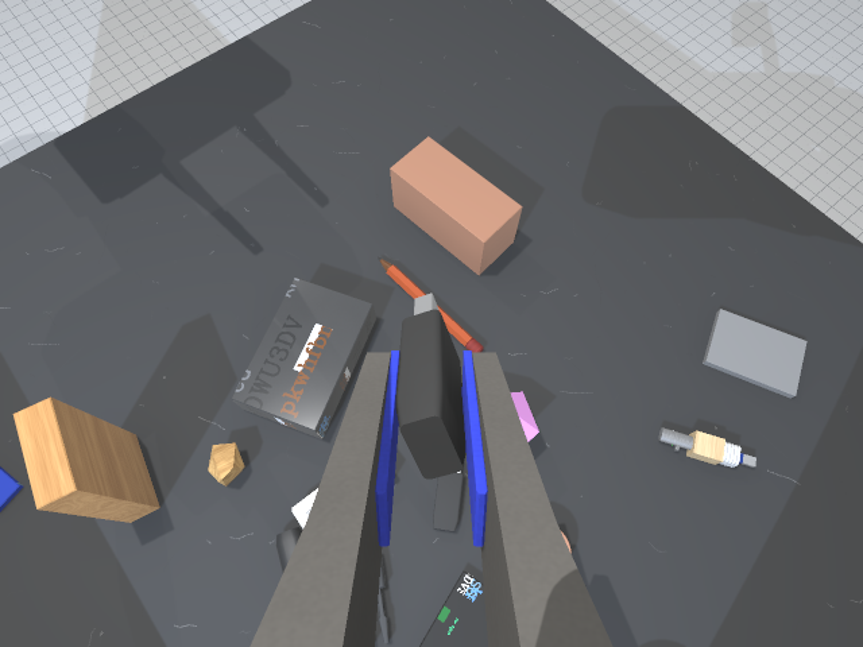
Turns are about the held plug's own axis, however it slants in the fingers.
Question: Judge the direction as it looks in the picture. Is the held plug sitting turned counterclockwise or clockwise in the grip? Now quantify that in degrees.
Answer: Counterclockwise, 20°
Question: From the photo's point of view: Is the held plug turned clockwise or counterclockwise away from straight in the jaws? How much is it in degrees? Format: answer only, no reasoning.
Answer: Counterclockwise, 20°
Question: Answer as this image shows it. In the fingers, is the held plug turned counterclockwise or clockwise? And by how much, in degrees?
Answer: Counterclockwise, 20°
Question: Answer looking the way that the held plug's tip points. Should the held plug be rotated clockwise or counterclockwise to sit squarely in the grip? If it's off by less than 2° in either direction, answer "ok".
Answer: Clockwise
